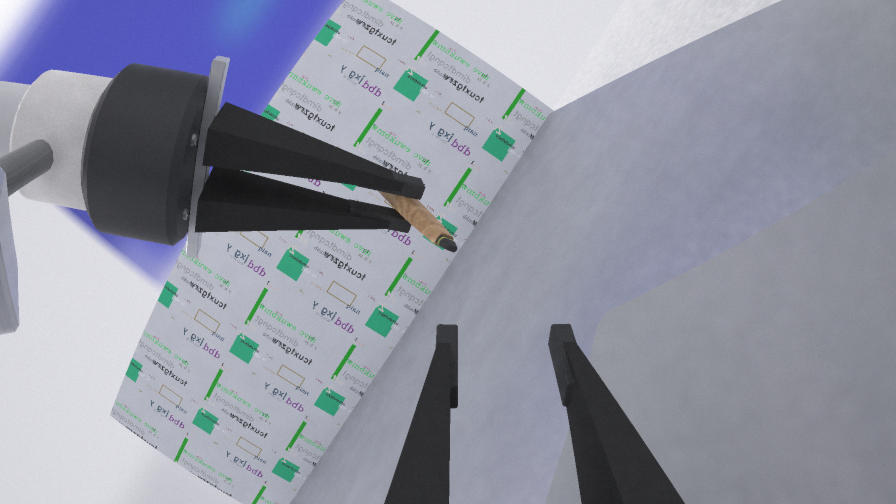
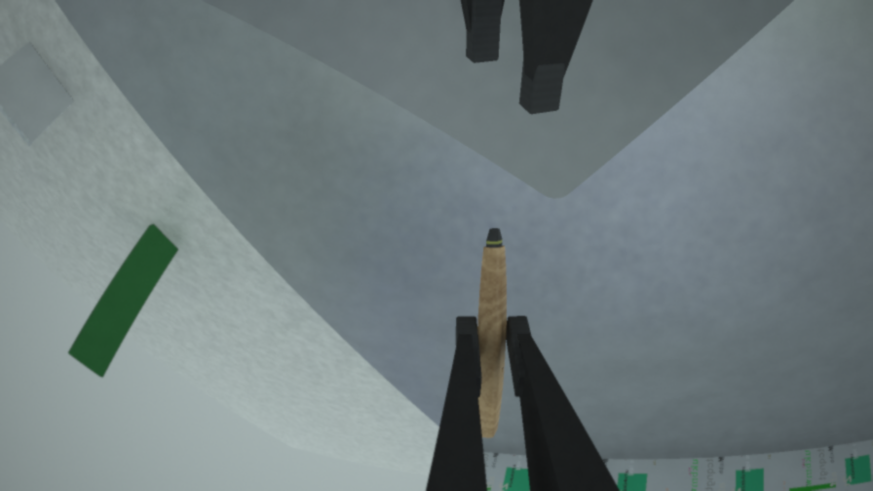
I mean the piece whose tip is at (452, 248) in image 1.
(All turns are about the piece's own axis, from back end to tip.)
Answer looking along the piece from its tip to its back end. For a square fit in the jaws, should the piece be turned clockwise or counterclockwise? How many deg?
Counterclockwise, 18 degrees

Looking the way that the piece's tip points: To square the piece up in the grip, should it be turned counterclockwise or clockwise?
Clockwise

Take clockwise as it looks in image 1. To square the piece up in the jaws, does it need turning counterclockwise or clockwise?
Counterclockwise

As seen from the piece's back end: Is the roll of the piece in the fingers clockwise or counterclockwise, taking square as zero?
Counterclockwise

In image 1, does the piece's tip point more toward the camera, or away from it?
Toward
